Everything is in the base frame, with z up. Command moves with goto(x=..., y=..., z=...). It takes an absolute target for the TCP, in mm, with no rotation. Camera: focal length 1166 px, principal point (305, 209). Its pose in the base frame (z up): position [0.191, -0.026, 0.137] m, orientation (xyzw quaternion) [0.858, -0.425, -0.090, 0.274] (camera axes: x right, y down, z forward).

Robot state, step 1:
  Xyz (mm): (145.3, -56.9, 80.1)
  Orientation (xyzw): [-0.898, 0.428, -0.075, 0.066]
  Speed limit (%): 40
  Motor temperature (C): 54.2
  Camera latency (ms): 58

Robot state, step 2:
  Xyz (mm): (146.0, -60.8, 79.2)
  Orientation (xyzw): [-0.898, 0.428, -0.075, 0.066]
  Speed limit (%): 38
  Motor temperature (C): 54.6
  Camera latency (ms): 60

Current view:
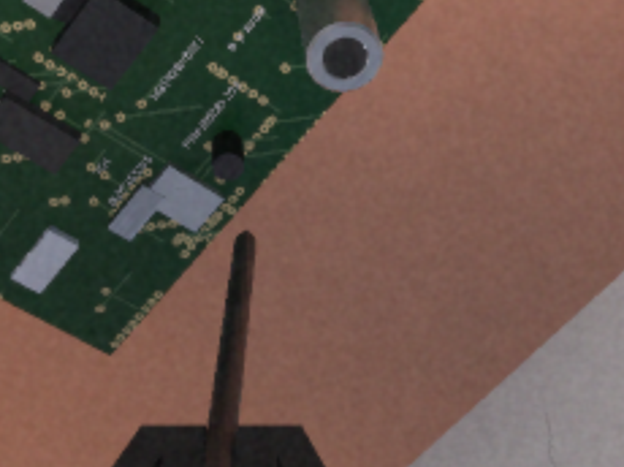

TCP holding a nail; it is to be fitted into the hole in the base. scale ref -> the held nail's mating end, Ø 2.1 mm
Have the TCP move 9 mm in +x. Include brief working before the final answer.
Now at (146.0, -60.8, 79.2)
Move by (9.0, 0.0, 0.0)
x: 146.0 + 9.0 = 155.0
y: -60.8 + 0.0 = -60.8
z: 79.2 + 0.0 = 79.2
Answer: goto(x=155.0, y=-60.8, z=79.2)
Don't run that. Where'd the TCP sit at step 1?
(145.3, -56.9, 80.1)
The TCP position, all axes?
(146.0, -60.8, 79.2)
